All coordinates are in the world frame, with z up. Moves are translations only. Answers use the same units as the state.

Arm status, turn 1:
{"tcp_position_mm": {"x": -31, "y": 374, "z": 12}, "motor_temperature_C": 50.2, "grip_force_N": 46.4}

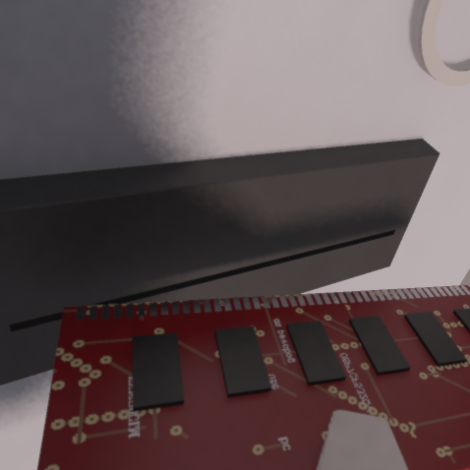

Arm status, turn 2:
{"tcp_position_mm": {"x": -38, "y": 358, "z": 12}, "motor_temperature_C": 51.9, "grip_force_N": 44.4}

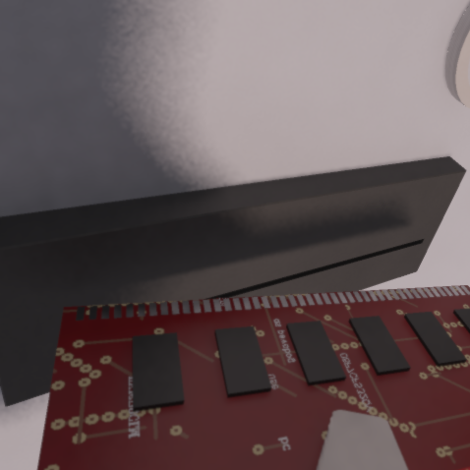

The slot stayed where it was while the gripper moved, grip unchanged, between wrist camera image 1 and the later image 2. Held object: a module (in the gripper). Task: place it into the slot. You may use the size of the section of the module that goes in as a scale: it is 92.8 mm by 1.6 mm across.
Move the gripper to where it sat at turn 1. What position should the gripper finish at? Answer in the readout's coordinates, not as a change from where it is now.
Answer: {"x": -31, "y": 374, "z": 12}
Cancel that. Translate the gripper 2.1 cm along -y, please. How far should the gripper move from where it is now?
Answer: {"x": 0, "y": -21, "z": 0}
